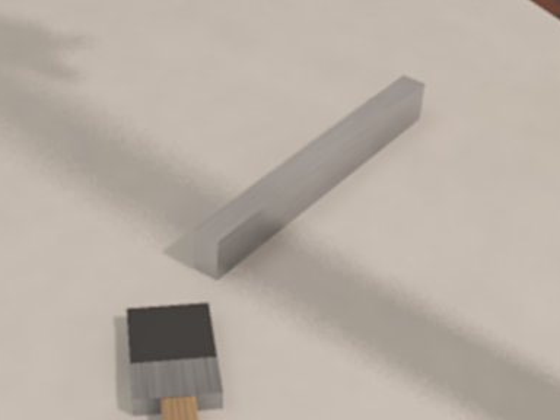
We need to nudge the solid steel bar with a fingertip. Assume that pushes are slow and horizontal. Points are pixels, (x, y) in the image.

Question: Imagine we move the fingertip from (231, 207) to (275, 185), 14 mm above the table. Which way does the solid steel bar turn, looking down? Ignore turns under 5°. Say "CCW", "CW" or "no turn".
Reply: no turn
